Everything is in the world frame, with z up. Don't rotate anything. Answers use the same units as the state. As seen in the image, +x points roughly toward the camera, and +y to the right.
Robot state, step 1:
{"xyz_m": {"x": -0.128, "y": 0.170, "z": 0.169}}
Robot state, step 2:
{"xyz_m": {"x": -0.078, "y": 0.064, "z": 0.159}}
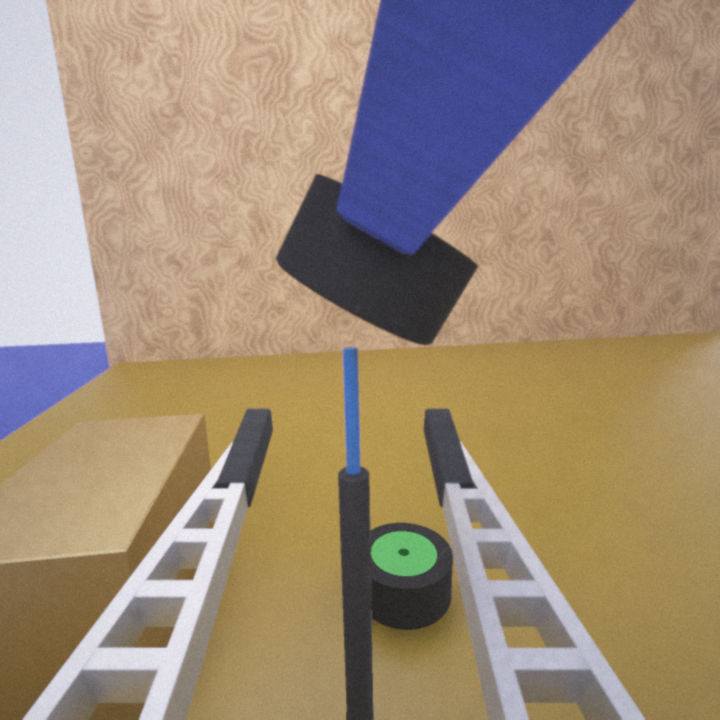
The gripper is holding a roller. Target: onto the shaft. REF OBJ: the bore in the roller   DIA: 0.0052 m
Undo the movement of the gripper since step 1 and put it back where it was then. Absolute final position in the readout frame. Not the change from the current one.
{"x": -0.128, "y": 0.170, "z": 0.169}

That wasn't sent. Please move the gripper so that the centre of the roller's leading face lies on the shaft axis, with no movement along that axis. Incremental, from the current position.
{"x": 0.002, "y": -0.001, "z": 0.000}
